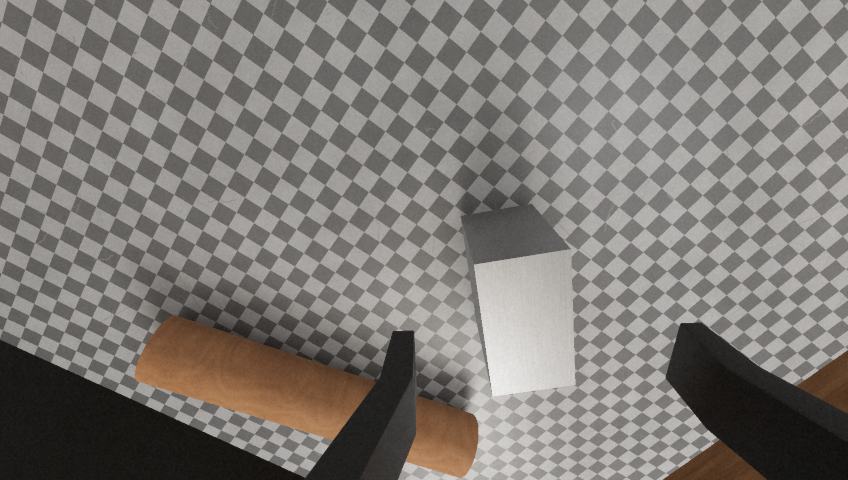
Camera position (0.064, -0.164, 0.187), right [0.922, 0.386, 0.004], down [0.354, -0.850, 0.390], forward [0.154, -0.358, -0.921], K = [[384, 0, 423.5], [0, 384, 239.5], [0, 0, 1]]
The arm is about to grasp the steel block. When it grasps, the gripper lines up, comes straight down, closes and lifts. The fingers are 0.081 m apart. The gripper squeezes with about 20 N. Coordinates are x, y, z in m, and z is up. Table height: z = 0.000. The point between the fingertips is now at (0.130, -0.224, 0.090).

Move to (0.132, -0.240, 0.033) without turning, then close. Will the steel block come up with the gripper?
Yes.

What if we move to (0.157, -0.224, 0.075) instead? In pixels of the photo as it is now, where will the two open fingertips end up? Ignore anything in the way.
(484, 353) and (709, 347)

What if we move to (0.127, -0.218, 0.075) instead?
(415, 312) and (650, 306)

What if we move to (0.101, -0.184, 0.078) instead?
(374, 202) and (647, 193)

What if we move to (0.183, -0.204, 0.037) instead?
(545, 282) and (727, 277)
